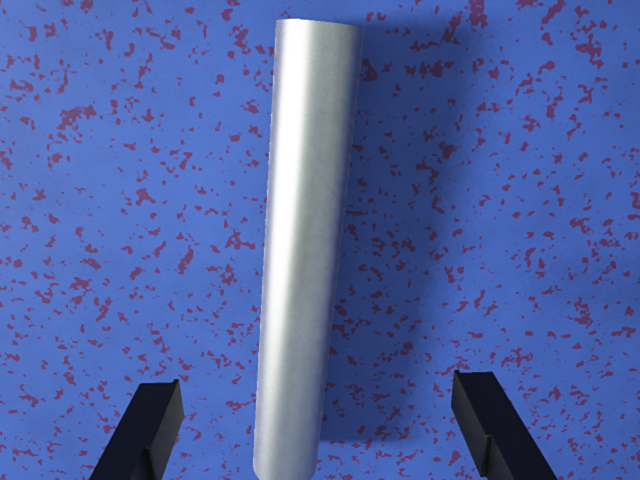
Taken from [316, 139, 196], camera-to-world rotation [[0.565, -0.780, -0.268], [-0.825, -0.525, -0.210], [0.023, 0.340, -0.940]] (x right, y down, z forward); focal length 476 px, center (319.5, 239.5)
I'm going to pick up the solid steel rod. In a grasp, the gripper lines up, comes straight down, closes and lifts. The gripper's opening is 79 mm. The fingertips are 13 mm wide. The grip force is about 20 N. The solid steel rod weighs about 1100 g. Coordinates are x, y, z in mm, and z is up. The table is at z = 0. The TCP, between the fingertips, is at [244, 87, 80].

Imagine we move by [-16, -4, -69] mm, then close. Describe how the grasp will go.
It swings in the fingers, since they grip too far from its center of mass.
